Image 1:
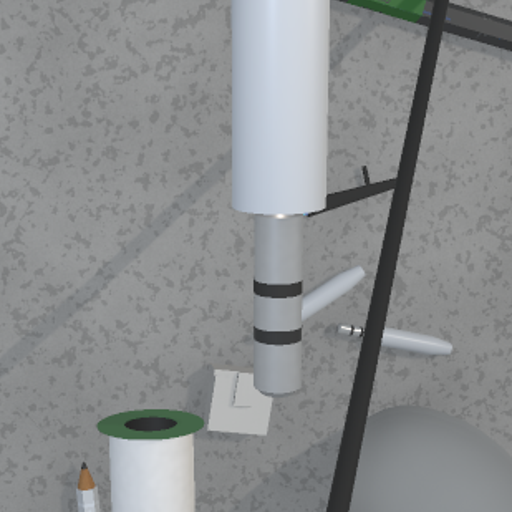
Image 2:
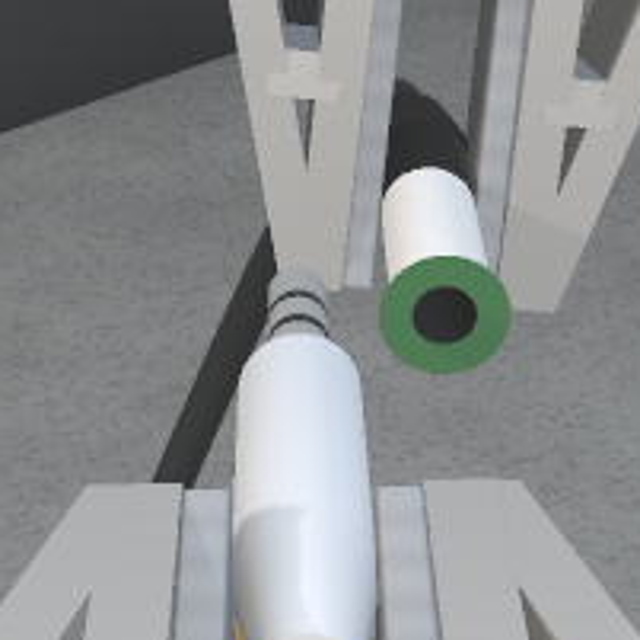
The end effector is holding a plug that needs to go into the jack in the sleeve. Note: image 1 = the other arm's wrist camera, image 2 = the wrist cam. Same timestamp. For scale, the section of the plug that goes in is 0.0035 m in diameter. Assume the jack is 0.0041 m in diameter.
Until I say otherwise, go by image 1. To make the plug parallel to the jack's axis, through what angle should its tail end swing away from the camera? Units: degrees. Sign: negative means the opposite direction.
5

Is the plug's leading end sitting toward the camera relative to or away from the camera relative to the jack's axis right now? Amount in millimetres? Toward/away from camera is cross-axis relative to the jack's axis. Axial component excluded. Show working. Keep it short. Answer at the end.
Image 1: tip at [277, 392], jack at [150, 424]
Image 2: tip at [297, 289], jack at [444, 315]
Let g be the gap along the axis, d the offset away from image 1's camera, and s the offset to the right in image 1
s ≈ 9.6 mm
In image 1 it looks 2.1 mm out along the axis: 0.96 g + 0.28 d - 0.02 s = 2.1
In image 2 it looks -2.8 mm out along the axis: 0.48 g + 0.83 d - 0.27 s = -2.8
Solving: g = 3.0 mm, d = -2.0 mm
Final answer: Toward, 2.0 mm
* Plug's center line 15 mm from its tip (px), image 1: [278, 192]
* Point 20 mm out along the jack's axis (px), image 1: [142, 163]
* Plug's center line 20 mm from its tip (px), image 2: [300, 441]
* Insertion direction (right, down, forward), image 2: [0.00, -0.33, 0.94]
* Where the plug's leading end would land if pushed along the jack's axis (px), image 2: [296, 267]
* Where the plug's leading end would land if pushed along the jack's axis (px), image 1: [277, 429]

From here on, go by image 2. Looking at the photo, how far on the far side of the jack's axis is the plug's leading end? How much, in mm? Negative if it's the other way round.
-4.2

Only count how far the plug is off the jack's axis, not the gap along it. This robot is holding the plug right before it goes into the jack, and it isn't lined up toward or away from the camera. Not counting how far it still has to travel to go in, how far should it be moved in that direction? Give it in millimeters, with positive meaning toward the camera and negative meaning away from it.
-4.2 mm

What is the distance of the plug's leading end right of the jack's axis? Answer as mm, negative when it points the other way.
-8.9

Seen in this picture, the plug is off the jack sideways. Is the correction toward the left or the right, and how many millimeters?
Toward the right, 8.9 mm
